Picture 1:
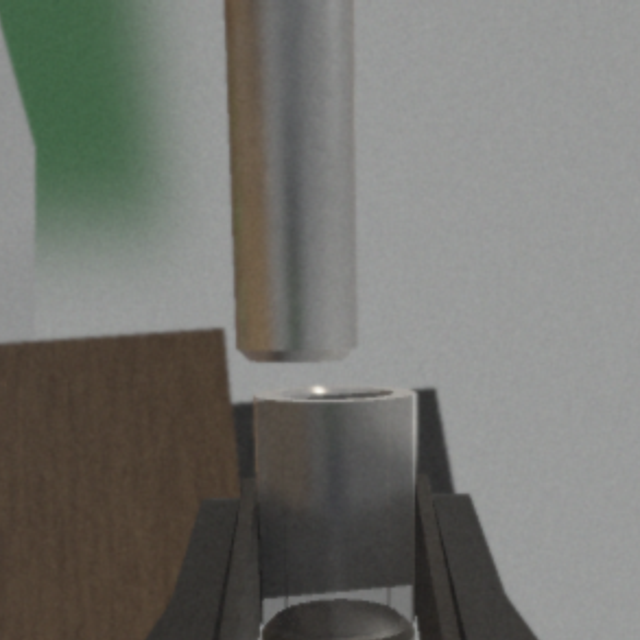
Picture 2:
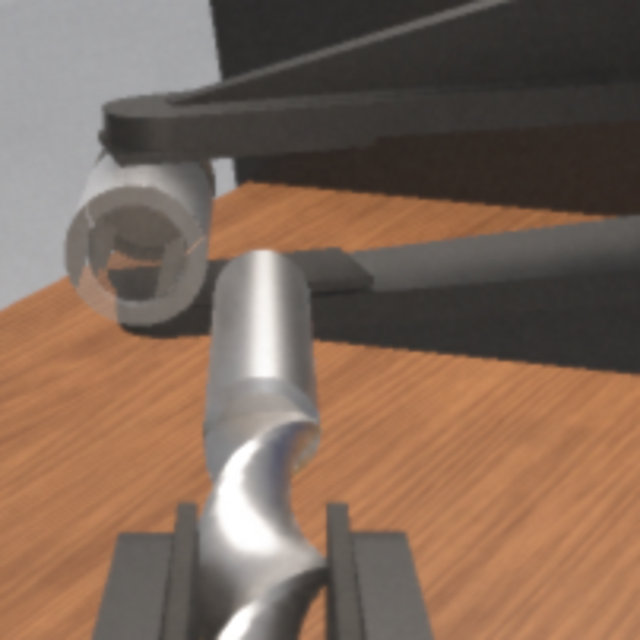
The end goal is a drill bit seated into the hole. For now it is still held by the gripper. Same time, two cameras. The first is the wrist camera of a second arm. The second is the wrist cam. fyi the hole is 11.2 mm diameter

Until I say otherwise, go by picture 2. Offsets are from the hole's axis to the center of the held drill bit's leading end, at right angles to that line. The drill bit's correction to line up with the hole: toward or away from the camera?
Toward
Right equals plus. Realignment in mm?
-14.8 mm
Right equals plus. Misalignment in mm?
14.8 mm
